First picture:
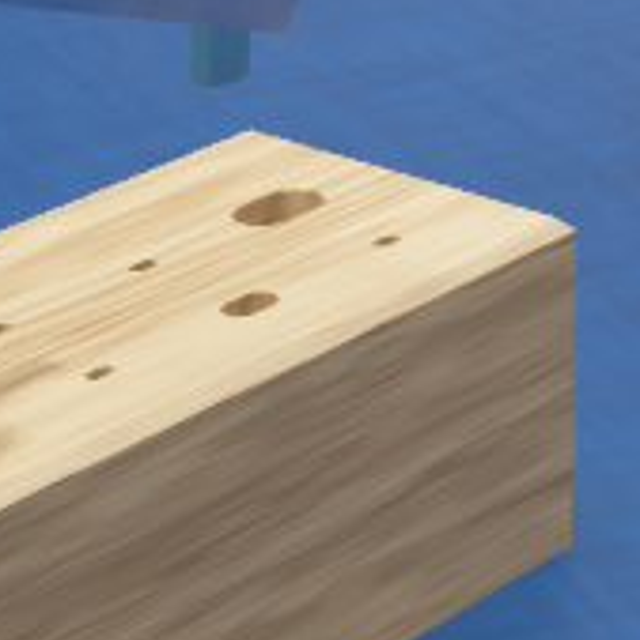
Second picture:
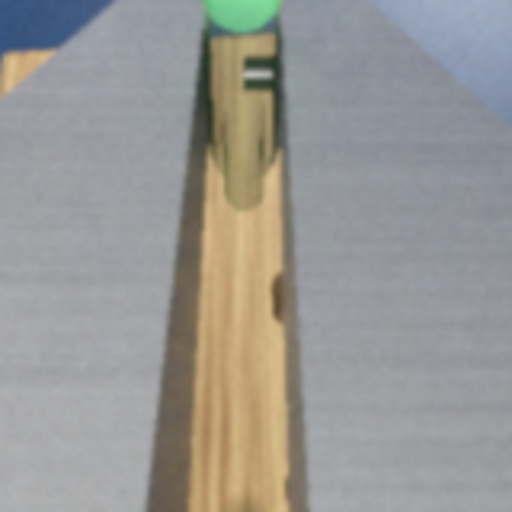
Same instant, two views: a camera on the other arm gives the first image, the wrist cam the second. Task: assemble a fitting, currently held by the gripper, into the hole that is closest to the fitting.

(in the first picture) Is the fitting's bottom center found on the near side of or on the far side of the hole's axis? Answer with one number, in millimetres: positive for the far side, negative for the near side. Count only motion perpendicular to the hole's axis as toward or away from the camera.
1
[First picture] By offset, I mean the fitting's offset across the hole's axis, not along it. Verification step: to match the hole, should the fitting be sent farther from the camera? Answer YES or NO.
NO
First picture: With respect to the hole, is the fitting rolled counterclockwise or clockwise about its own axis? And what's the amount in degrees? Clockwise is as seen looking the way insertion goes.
0.6° clockwise
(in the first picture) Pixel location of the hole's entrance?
(249, 304)
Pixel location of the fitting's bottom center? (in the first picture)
(219, 76)
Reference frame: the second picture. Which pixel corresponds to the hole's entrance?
(290, 296)
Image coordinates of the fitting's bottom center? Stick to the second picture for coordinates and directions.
(244, 183)
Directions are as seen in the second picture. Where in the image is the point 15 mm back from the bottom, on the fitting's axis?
(243, 84)
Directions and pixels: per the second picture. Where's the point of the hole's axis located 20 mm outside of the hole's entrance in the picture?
(268, 189)
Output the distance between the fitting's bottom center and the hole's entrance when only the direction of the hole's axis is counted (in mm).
21
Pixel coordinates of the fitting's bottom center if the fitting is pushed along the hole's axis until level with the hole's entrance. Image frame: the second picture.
(269, 298)
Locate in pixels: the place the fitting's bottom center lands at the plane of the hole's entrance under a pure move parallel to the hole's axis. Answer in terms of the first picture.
(233, 298)
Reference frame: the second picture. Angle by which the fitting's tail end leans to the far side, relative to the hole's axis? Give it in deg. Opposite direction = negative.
-1.3
